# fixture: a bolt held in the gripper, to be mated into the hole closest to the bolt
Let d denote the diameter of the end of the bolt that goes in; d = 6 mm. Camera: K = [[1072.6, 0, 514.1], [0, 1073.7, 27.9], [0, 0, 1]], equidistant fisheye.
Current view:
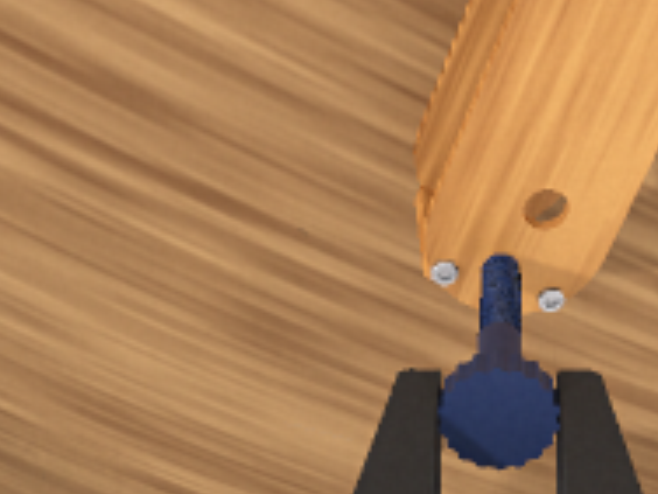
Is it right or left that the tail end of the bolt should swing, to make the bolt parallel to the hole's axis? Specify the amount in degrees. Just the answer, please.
Right, 5 deg
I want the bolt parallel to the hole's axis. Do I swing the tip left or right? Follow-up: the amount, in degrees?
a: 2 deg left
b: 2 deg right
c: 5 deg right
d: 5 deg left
d
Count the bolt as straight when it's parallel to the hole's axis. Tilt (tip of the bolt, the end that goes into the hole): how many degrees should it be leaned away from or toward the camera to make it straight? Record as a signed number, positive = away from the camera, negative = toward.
-10°
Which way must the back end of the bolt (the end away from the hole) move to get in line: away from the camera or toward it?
Away from the camera
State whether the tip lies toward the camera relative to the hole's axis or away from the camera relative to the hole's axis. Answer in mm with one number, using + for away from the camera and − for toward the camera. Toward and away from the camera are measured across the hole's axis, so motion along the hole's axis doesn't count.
8
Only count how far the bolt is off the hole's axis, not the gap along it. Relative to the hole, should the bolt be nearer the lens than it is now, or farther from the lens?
Nearer
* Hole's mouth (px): (546, 209)
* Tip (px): (501, 269)
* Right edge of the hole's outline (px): (568, 203)
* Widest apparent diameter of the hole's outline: 47 px
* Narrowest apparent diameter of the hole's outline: 39 px
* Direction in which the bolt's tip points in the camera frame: [-0.01, -0.20, 0.98]
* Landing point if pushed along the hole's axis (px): (500, 267)
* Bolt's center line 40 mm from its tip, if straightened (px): (542, 444)
